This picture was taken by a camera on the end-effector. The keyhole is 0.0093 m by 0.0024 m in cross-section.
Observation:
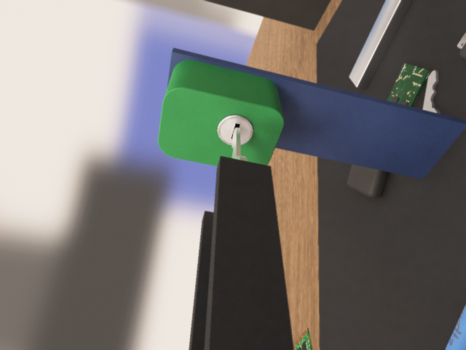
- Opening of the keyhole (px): [235, 131]
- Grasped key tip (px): [235, 131]
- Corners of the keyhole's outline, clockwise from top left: [235, 123], [240, 124], [235, 139], [230, 138]
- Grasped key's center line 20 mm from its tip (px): [236, 157]
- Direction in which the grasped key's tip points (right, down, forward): [0.00, -0.66, 0.75]
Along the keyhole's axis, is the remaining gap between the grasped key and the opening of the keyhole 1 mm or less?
Yes
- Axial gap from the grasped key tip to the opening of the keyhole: 0 mm
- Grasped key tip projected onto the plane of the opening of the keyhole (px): [235, 131]
